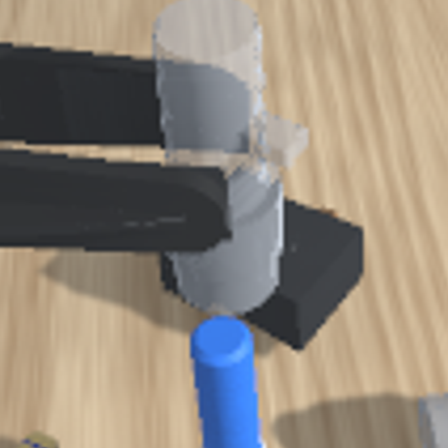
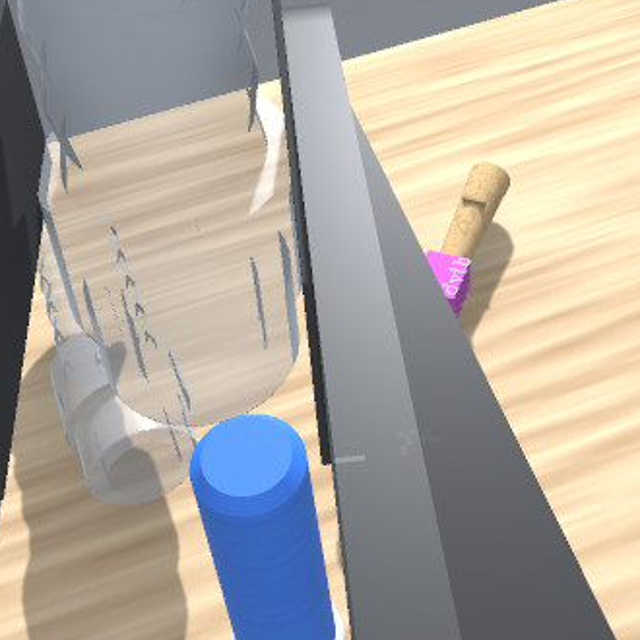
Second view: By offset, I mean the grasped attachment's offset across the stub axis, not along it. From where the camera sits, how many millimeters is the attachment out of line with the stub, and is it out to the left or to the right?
2.2 mm, to the left
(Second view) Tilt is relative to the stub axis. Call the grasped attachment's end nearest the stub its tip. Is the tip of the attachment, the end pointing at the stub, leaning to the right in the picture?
No
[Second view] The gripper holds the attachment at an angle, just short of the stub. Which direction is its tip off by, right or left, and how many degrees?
Left, 2 degrees
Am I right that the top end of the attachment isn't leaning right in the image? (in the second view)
No
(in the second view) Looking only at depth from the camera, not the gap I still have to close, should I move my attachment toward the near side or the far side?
Toward the near side.
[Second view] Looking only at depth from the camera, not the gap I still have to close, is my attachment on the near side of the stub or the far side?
It's on the far side.
